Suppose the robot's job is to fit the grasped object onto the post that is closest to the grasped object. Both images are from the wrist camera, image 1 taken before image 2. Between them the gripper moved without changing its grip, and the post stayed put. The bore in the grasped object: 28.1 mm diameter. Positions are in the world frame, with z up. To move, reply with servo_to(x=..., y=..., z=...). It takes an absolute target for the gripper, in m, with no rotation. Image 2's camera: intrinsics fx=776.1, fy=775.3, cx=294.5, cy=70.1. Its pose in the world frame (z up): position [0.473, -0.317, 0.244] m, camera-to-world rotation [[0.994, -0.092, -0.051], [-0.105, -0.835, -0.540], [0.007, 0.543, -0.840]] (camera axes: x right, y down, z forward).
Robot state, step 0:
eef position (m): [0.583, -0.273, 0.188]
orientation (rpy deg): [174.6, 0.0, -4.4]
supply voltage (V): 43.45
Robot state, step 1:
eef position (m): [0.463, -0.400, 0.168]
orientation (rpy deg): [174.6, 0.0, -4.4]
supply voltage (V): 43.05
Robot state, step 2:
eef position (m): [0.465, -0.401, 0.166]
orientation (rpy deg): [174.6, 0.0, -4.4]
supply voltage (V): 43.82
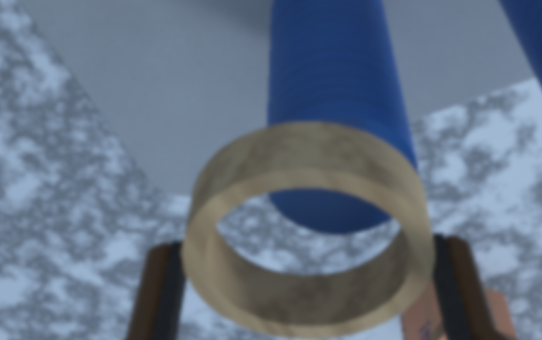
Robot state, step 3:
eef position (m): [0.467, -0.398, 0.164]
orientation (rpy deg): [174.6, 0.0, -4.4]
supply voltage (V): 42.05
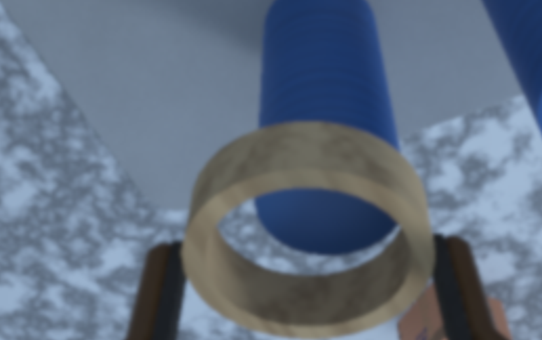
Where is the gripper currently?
[0.467, -0.398, 0.164]
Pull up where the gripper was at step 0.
[0.583, -0.273, 0.188]
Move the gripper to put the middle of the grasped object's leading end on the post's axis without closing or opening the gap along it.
servo_to(x=0.470, y=-0.397, z=0.164)
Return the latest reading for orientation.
[174.6, 0.0, -4.4]
